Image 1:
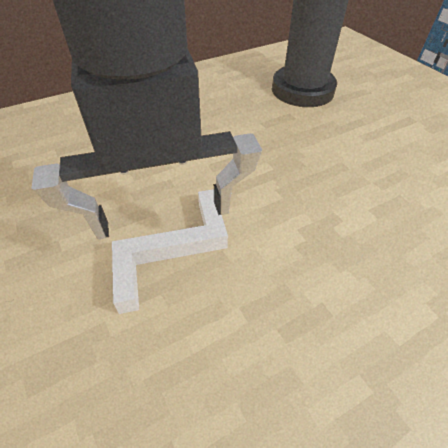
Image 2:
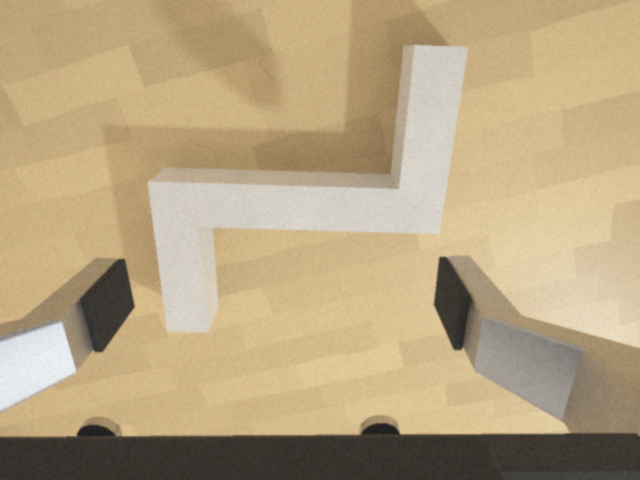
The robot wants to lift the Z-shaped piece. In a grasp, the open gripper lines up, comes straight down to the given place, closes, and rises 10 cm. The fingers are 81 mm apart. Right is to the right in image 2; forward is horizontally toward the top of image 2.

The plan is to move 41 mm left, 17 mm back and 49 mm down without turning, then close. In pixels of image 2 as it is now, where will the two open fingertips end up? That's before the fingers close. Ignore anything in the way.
(81, 259) and (292, 258)

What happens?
It's held firmly, and lifts cleanly.

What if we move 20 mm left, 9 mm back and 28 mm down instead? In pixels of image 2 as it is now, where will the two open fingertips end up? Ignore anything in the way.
(109, 266) and (352, 264)

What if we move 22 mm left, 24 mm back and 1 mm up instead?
(66, 357) and (349, 355)
